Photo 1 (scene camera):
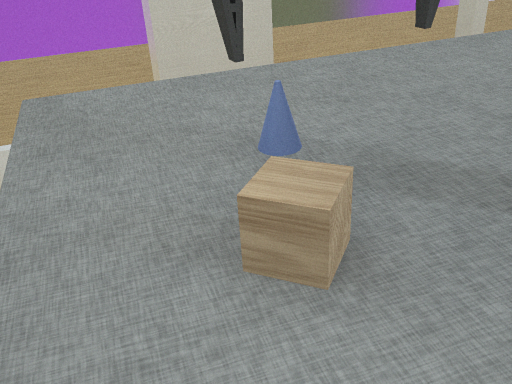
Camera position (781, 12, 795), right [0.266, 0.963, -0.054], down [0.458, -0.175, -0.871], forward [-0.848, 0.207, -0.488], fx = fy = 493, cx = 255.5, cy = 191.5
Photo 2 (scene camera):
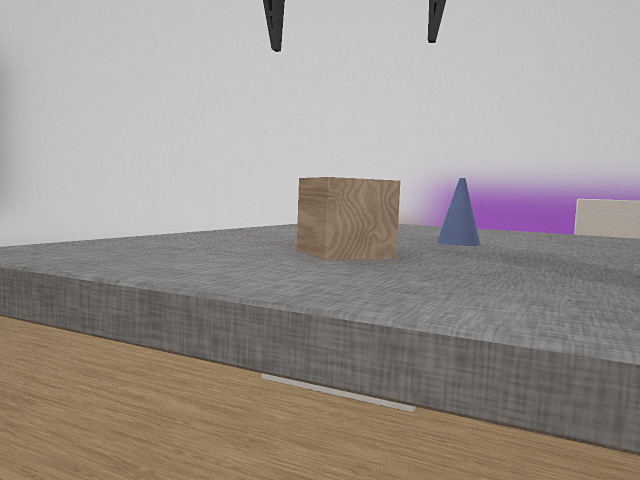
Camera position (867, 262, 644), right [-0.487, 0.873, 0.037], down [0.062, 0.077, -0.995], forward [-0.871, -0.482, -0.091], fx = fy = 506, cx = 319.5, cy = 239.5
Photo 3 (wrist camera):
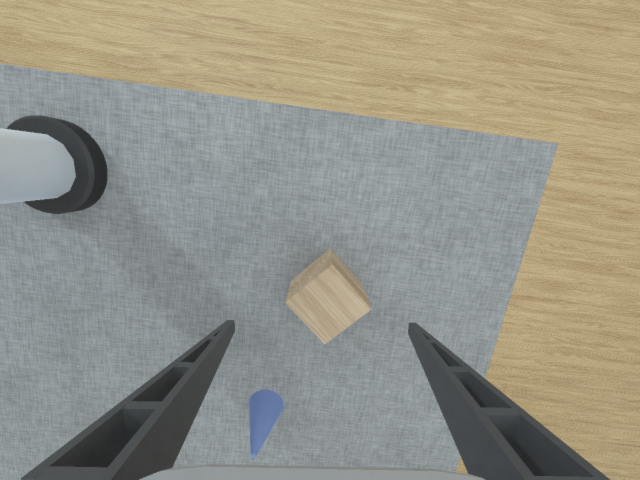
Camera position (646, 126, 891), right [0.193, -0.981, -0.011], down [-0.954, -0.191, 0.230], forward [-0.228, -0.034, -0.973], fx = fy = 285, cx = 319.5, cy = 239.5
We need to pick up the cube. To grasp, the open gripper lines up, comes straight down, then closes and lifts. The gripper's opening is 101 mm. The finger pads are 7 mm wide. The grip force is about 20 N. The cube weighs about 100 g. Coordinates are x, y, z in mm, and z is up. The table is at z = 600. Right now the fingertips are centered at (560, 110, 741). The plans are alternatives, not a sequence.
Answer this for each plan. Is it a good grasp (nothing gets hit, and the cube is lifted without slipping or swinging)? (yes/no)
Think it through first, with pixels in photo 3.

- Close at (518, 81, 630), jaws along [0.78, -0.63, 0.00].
Open fingertips: (304, 339) and (382, 280)
Their height above the table: 30 mm
Way in: clear.
The fingers overlap it by 25 mm from their tips.
Width at the pads: 54 mm
Once gripped, the pads press on it head-on.
Weight: about 100 g
Center of mass: (327, 293), 23 mm horizontally from the middle of where it's gripped
The pads can hold that.
Answer: yes

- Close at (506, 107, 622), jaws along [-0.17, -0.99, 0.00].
Open fingertips: (268, 296) and (360, 328)
Their height above the table: 22 mm
Way in: clear.
The fingers overlap it by 34 mm from their tips.
They meet a corner or a slope.
That's too steep for friction to hold.
Answer: no

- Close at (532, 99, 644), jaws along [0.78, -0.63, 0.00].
Open fingertips: (287, 332) and (370, 268)
Their height above the table: 44 mm
Way in: clear.
The fingers overlap it by 11 mm from their tips.
Width at the pads: 54 mm
Once gripped, the pads press on it head-on.
Weight: about 100 g
Center of mass: (327, 293), 1 mm horizontally from the middle of where it's gripped
The pads can hold that.
Answer: yes

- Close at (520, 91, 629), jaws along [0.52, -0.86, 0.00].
Open fingertips: (285, 322) and (380, 291)
Their height above the table: 29 mm
Way in: clear.
The fingers overlap it by 26 mm from their tips.
Width at the pads: 60 mm
Once gripped, the pads press on it about 10° from head-on.
Weight: about 100 g
Center of mass: (327, 293), 17 mm horizontally from the middle of where it's gripped
The pads can hold that.
Answer: yes

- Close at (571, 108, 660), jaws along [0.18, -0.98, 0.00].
Open fingertips: (267, 264) and (386, 266)
Their height above the table: 60 mm
Way in: clear.
Between the pads: nothing. They close 4 mm short of it.
Answer: no
